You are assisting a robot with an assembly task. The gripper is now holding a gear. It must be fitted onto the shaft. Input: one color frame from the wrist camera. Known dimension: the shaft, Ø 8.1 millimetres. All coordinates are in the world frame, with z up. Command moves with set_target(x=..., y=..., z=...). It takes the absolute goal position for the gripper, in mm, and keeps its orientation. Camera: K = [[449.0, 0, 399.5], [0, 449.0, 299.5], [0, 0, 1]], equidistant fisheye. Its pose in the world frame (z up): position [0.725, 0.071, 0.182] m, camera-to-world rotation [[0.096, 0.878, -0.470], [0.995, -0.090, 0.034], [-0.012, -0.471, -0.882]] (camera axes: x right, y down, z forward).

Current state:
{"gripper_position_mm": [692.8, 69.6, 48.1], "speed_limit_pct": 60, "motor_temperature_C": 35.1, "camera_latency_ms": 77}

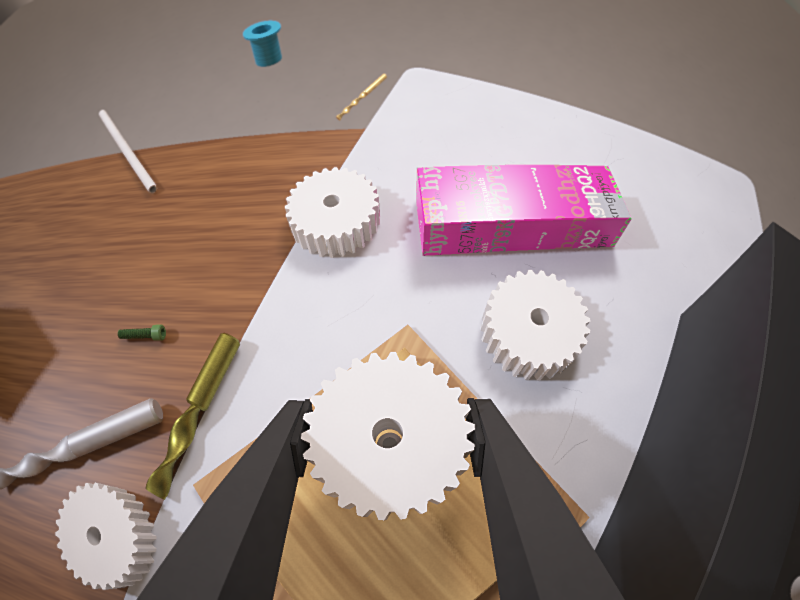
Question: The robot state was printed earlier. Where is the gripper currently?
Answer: [692.8, 69.6, 48.1]
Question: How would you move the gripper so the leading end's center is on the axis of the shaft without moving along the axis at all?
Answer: set_target(x=692.9, y=69.6, z=48.1)
